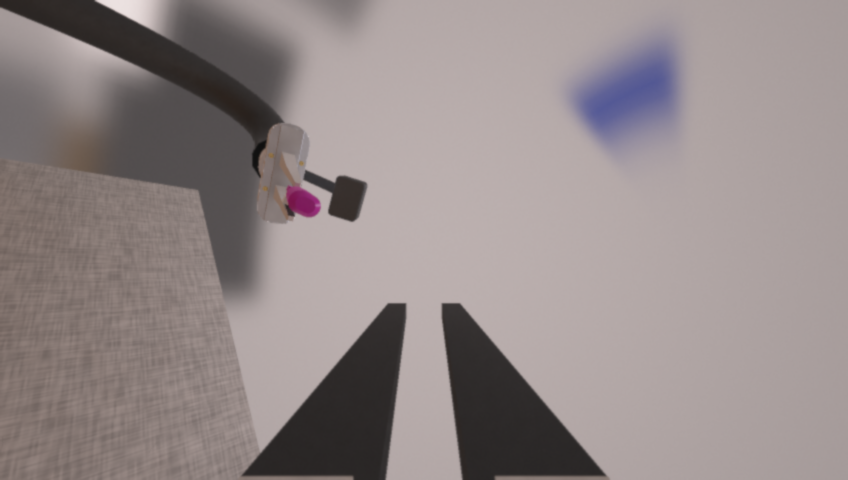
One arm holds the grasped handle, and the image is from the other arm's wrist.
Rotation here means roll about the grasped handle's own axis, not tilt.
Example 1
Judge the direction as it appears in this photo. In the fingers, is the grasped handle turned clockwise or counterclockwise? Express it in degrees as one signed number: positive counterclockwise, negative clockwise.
-15
